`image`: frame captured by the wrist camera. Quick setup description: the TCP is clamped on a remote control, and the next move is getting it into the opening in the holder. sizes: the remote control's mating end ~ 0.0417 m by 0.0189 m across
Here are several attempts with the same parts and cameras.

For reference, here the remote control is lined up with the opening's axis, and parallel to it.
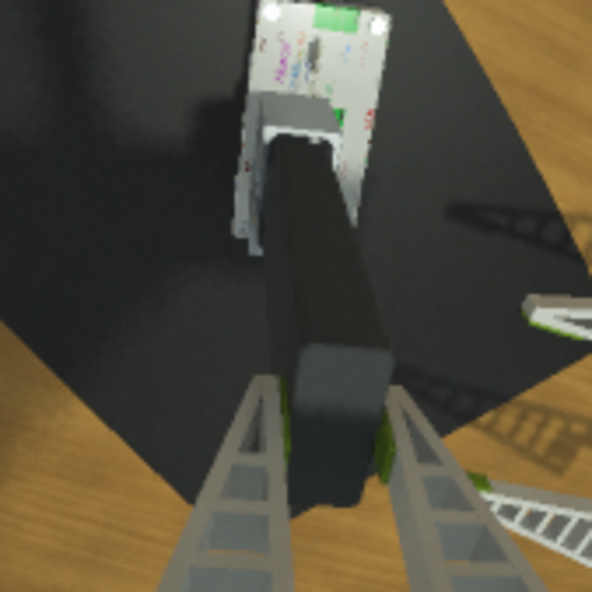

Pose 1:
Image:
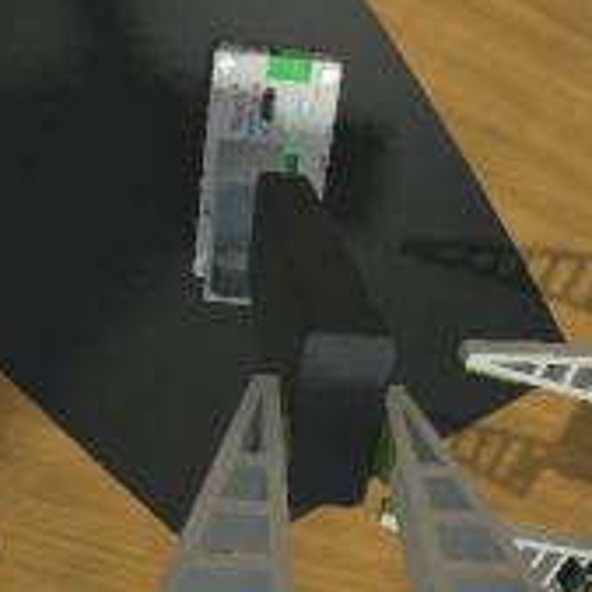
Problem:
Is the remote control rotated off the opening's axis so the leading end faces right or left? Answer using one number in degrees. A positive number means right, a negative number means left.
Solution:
-3.0
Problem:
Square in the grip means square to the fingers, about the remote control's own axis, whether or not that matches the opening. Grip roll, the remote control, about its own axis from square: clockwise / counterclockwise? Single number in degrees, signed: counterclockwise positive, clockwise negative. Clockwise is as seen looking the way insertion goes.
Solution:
0.1
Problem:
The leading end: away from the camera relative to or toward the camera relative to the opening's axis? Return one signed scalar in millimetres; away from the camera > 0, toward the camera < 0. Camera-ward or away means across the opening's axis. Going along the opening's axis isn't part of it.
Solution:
-11
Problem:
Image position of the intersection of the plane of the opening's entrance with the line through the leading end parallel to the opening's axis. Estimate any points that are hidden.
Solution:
(276, 218)
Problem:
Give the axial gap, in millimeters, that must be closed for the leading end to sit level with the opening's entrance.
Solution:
Hard to tell at this size: about 0 to 20 mm. A closer look would settle it.

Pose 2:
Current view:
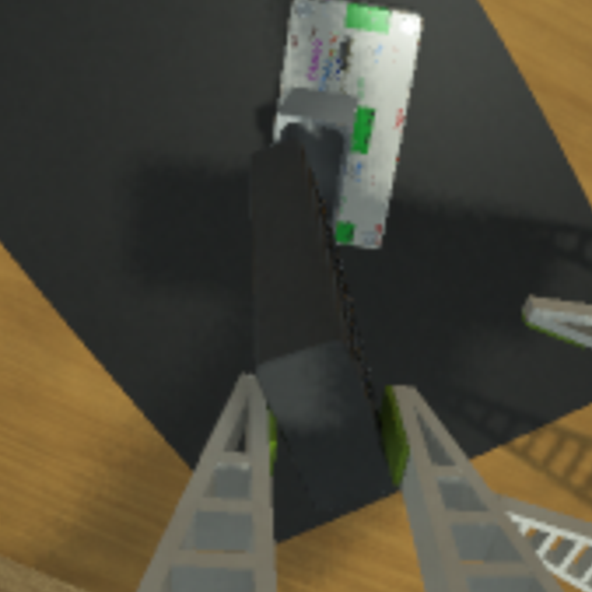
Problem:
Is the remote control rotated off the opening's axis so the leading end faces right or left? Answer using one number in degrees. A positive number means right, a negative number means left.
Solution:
-9.8
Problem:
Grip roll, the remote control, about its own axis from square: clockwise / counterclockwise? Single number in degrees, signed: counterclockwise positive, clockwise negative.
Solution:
26.1
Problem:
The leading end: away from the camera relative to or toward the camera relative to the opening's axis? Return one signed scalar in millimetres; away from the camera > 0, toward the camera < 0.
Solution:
3
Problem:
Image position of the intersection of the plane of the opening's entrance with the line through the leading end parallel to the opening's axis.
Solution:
(294, 191)
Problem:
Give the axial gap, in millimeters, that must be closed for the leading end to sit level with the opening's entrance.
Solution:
Hard to tell at this size: about 0 to 17 mm. A closer look would settle it.

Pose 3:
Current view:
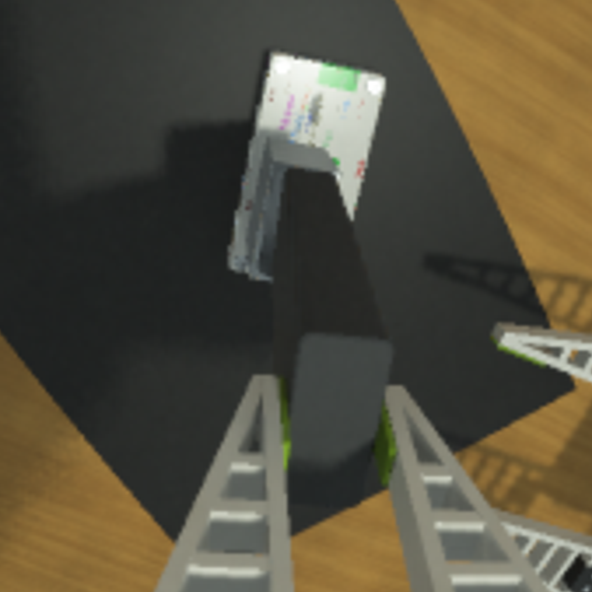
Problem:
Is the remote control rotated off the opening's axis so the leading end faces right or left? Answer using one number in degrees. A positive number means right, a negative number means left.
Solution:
2.9
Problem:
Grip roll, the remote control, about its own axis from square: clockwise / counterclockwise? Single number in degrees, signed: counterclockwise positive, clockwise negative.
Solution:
0.0
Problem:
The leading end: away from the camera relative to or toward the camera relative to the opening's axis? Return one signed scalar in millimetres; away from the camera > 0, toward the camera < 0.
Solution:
-9
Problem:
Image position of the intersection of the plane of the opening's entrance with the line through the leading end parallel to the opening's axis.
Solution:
(296, 203)
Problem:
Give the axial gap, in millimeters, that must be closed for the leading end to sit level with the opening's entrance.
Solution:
Hard to tell at this size: about 9 to 41 mm. A closer look would settle it.

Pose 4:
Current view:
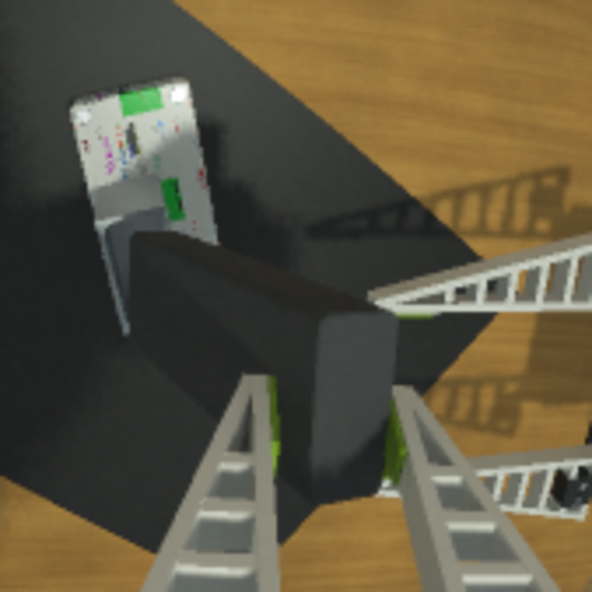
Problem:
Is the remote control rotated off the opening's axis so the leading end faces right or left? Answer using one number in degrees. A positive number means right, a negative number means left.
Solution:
-15.9
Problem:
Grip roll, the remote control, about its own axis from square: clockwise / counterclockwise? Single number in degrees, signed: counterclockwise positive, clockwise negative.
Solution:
3.5
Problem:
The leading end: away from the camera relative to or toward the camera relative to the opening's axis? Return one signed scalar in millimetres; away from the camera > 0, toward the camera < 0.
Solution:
-6
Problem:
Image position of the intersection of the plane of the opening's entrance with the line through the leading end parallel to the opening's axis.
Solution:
(151, 258)
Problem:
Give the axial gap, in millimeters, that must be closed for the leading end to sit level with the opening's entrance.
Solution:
Hard to tell at this size: about 10 to 43 mm. A closer look would settle it.
